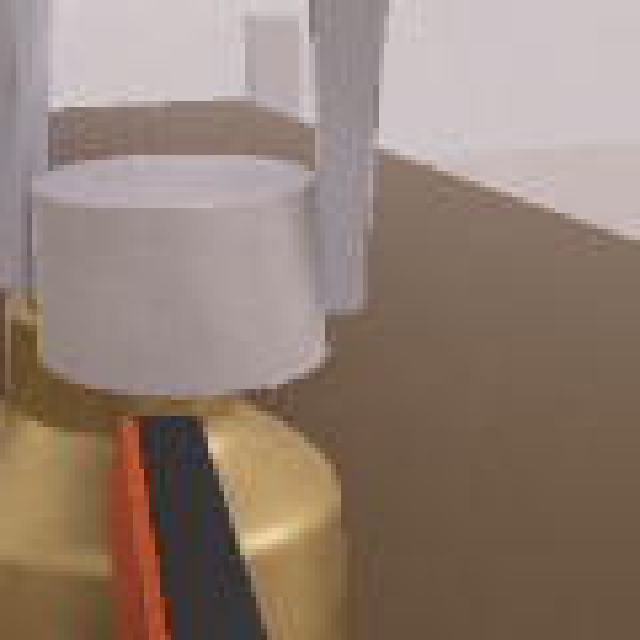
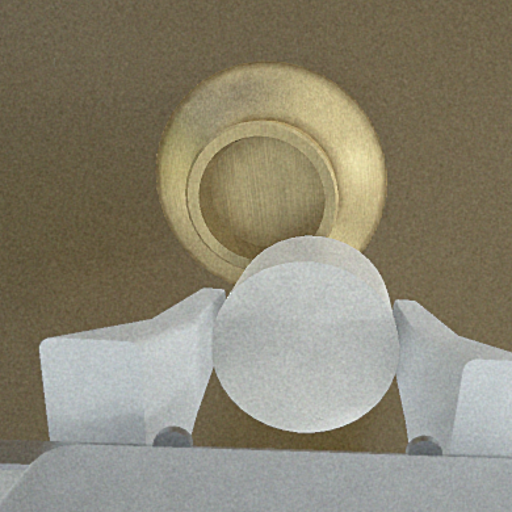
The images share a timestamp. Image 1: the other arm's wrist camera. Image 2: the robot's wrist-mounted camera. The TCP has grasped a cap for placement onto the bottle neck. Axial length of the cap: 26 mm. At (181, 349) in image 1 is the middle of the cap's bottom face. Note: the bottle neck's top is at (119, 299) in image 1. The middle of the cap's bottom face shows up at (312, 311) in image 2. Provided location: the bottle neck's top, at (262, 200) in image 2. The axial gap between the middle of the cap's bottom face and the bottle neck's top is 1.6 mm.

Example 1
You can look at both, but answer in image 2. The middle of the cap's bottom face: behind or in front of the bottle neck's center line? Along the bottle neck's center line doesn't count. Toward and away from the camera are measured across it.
Behind

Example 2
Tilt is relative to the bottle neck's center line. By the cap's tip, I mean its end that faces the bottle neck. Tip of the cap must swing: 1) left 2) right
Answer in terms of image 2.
1

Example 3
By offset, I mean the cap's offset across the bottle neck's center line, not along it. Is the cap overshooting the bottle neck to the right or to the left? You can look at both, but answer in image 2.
right

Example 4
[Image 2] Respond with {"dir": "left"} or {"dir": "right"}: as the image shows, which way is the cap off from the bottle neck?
{"dir": "right"}
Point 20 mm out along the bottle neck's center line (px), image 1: (117, 185)
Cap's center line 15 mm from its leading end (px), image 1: (175, 251)
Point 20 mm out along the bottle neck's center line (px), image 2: (252, 215)
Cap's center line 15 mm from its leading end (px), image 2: (308, 332)
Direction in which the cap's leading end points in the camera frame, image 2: [-0.02, -0.30, 0.95]
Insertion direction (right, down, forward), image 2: [-0.06, -0.31, 0.95]
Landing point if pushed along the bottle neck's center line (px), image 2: (312, 309)
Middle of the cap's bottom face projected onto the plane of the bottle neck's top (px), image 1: (181, 359)
